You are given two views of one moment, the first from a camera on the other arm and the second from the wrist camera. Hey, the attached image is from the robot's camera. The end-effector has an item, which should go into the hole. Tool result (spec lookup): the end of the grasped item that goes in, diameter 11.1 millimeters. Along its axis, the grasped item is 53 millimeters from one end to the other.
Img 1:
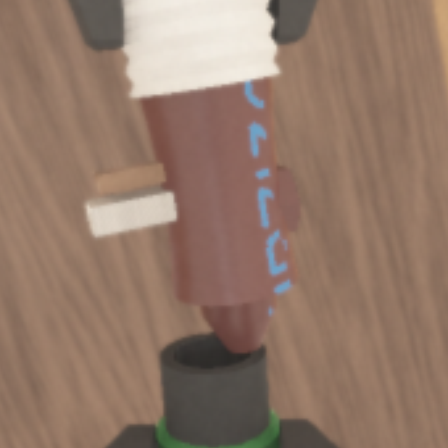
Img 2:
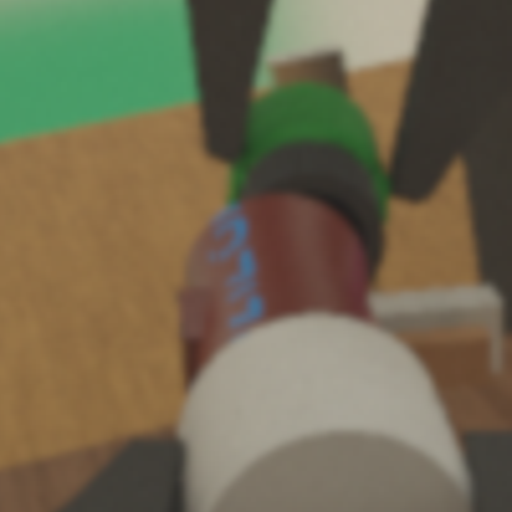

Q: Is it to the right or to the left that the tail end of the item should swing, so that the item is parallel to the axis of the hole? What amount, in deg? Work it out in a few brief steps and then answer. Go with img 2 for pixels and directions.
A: Tip at [266, 241]
30 mm back along its center line: [299, 385]
If it were straight, that would be at [267, 386]
The difference has a component of 31.9 px to the right
At about 11.98 px/mm, that's 31.9 / 11.98 = 2.7 mm
Its tail end leans asin(2.7 / 30) = 5° that way, so its tip points to the left
So: Left, 5 degrees
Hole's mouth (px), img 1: [212, 351]
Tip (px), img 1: [244, 345]
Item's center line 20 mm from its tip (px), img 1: [224, 213]
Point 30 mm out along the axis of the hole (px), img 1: [198, 146]
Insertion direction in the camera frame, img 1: [0.07, 0.98, 0.19]
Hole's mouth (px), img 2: [311, 243]
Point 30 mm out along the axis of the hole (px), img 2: [324, 387]
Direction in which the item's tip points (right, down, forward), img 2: [-0.08, -0.23, 0.97]
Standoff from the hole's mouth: 0.4 mm
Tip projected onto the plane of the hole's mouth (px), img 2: [266, 240]
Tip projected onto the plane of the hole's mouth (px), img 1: [245, 348]
